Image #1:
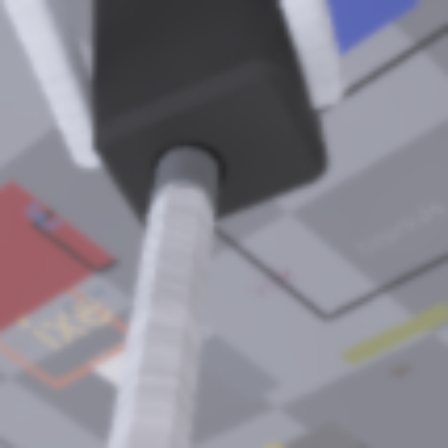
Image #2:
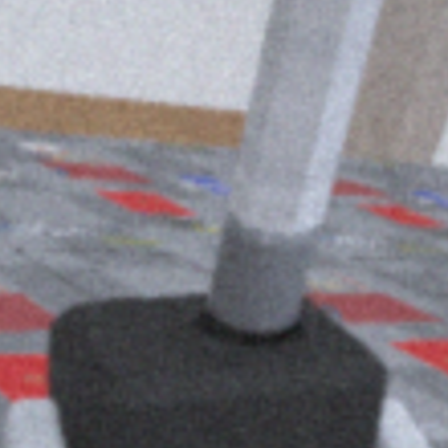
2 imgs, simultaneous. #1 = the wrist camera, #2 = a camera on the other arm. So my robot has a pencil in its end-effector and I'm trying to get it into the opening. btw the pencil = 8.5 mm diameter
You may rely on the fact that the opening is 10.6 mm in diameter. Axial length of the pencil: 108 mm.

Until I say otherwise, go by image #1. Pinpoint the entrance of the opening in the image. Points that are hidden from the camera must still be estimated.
[188, 172]

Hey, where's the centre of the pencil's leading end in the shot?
[188, 170]

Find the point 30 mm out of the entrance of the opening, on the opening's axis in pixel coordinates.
[199, 322]

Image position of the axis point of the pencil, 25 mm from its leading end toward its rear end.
[174, 271]

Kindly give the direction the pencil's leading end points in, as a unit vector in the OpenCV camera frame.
[0.12, -0.58, 0.81]

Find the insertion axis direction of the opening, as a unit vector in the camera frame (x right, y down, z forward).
[-0.01, -0.69, 0.72]

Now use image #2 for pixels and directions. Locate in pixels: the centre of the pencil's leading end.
[249, 316]

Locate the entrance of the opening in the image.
[248, 325]

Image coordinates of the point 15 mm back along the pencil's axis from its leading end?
[284, 169]

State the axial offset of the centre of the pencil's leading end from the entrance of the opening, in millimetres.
1.5

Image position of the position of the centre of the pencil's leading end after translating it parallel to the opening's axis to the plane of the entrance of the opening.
[247, 331]

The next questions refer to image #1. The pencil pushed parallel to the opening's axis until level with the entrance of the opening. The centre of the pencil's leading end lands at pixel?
[187, 164]

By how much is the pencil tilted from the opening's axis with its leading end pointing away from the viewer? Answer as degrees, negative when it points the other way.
9

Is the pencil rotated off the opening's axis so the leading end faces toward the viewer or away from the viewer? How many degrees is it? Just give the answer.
9° away

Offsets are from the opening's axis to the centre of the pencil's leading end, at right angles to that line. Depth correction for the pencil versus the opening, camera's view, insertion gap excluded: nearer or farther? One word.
farther

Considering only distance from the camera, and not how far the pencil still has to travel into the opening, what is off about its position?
It is too close to the camera

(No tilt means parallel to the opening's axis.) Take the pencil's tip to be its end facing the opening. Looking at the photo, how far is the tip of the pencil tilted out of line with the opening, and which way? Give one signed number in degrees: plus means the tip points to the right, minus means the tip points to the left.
6°

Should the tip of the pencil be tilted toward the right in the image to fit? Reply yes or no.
no

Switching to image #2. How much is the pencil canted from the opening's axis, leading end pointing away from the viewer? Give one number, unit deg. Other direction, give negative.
8

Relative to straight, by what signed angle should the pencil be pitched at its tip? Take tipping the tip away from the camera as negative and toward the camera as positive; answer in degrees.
+8°
